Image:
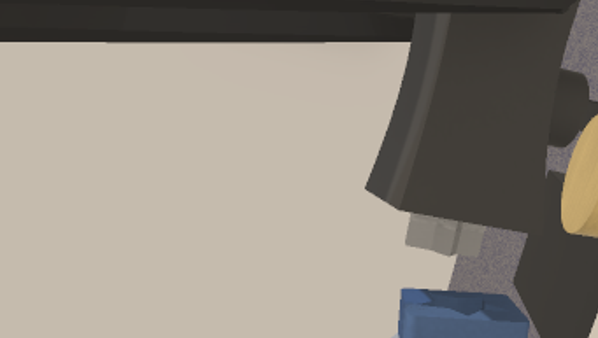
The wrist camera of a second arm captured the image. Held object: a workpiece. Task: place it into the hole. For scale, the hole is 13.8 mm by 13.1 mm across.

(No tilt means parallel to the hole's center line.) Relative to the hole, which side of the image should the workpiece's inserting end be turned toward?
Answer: Right
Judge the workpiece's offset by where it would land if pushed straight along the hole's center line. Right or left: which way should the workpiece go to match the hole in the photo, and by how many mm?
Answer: Right, 4 mm
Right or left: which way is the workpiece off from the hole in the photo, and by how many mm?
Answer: Left, 4 mm
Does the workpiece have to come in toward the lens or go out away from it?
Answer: in
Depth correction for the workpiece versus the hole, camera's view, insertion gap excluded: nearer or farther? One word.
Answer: nearer
